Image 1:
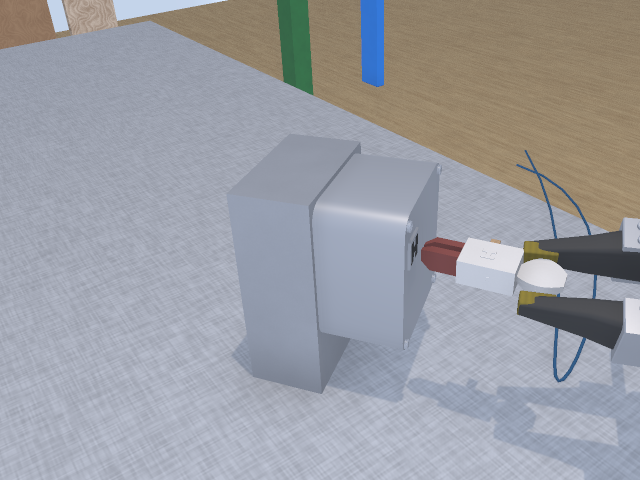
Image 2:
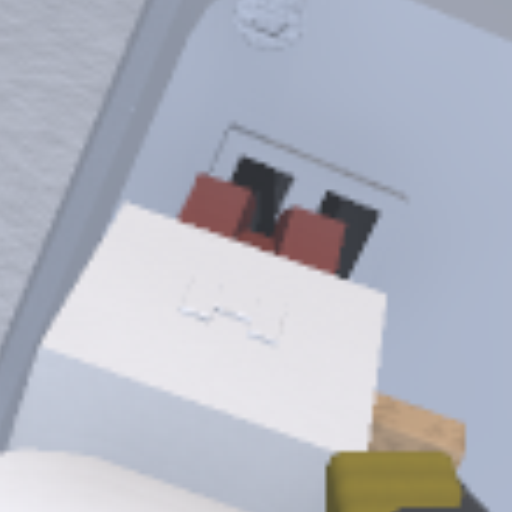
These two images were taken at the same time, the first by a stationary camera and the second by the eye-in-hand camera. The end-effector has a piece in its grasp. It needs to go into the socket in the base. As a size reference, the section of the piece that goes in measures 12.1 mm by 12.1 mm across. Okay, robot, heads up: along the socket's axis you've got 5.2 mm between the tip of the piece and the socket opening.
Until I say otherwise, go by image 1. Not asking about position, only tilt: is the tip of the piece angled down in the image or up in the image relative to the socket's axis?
up
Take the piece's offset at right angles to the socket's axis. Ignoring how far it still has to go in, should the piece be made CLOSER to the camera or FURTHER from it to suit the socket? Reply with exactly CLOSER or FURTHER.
FURTHER
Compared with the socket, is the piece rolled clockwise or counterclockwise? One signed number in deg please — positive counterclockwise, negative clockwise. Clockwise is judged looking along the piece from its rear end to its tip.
5.1
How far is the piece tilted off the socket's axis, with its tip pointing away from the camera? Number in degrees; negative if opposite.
4.6
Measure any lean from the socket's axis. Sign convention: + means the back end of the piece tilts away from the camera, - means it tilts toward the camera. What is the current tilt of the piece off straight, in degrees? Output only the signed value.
-4.6
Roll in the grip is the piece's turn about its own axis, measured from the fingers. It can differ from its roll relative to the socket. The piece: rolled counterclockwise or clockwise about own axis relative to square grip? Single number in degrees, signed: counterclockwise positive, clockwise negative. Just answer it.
-17.3
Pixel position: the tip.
[423, 251]
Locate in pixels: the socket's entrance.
[414, 248]
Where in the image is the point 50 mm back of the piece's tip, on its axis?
[524, 273]
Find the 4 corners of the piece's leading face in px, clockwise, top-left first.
[425, 242], [425, 252], [421, 260], [421, 249]
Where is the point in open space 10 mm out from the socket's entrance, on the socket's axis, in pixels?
[433, 252]
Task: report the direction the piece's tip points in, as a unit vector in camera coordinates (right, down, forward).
[-0.89, -0.20, 0.40]
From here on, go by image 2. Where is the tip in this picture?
[255, 245]
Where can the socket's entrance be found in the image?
[280, 248]
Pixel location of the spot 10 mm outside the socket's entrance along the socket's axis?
[280, 293]
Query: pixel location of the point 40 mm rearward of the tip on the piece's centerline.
[184, 451]
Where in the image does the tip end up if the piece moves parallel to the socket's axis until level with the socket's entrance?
[256, 223]
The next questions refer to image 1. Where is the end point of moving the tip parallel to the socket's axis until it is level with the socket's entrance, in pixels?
[413, 249]
